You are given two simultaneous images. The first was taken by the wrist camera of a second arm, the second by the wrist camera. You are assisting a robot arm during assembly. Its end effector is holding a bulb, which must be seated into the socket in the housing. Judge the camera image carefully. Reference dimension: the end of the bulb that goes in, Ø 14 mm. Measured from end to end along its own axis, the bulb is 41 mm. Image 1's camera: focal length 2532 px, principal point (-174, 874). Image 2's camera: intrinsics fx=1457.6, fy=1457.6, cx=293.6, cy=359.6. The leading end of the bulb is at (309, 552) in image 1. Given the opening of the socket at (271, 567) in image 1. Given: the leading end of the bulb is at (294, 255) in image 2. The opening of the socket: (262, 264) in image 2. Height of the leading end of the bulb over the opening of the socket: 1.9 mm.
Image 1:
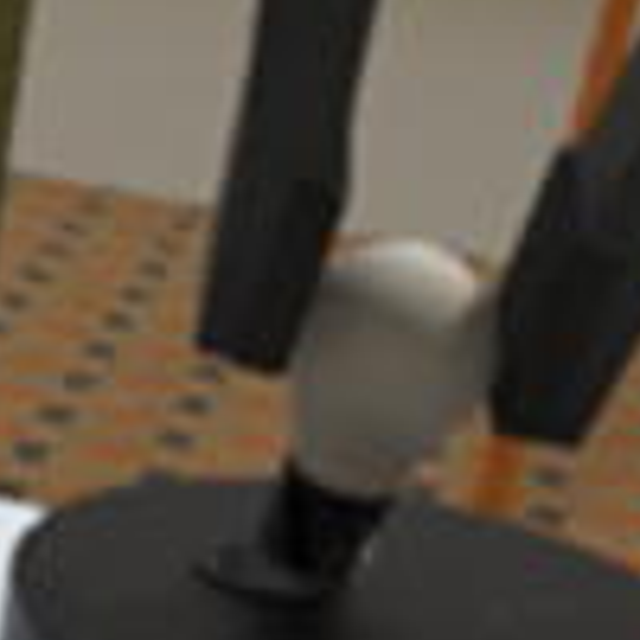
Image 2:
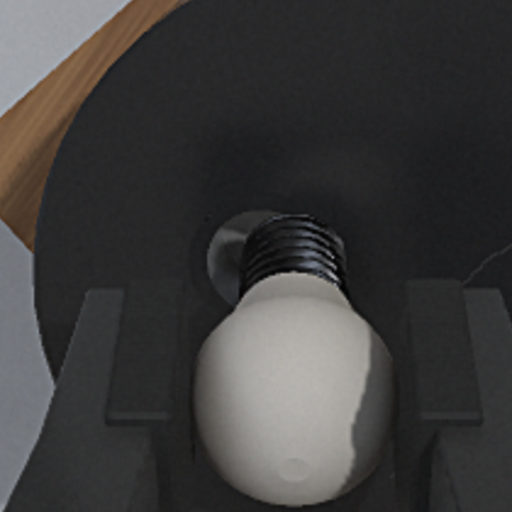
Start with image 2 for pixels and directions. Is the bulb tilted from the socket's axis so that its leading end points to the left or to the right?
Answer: left
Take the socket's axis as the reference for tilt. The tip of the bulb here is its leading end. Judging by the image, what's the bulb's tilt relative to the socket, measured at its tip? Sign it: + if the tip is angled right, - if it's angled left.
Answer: -10°
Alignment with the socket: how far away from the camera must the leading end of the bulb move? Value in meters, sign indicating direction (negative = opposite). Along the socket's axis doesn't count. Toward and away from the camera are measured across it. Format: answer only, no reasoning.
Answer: +0.0032
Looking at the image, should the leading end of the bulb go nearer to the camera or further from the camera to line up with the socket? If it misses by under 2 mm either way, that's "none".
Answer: further
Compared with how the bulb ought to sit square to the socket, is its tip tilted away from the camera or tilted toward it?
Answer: Toward it
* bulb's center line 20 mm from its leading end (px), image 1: (363, 417)
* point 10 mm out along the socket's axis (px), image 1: (288, 490)
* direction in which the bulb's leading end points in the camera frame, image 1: [-0.18, 0.70, 0.70]
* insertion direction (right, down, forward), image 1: [-0.12, 0.87, 0.48]
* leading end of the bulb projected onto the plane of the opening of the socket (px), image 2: (295, 251)
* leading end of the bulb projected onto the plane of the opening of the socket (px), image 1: (306, 567)
